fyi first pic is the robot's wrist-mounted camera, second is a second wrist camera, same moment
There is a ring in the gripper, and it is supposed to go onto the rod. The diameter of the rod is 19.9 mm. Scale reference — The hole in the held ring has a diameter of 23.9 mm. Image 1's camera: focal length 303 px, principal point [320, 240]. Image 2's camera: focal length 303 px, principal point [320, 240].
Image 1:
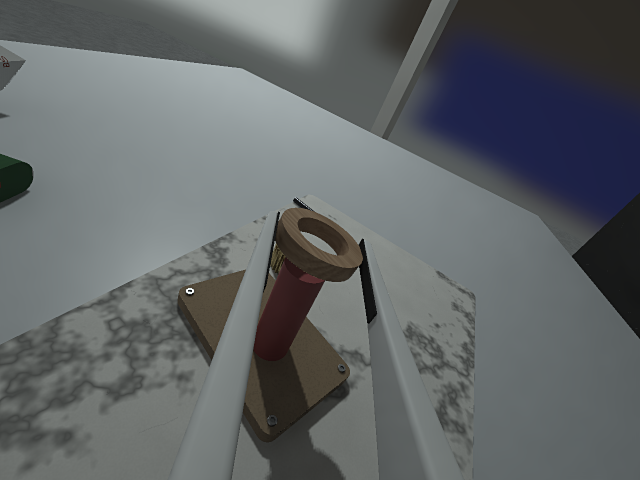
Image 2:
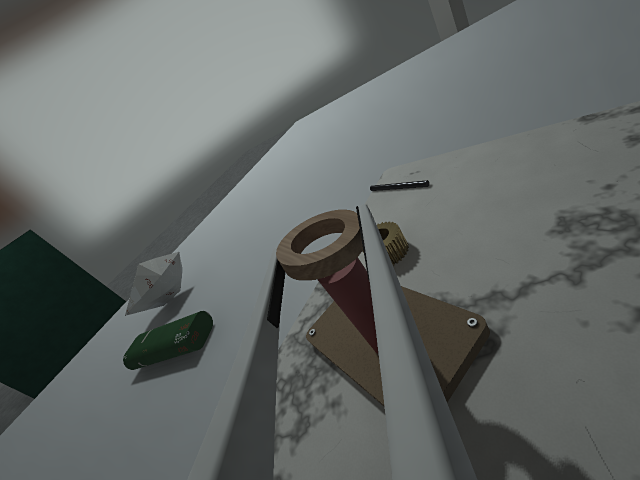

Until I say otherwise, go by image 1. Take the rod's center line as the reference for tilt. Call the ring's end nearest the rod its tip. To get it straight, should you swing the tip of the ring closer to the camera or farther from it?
farther

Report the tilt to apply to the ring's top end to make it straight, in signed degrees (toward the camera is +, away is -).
+5°

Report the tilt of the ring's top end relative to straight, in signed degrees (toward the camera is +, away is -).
-5°

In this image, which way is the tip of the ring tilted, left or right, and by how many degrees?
Left, 7 degrees

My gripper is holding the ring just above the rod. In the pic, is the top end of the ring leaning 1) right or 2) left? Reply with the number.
1
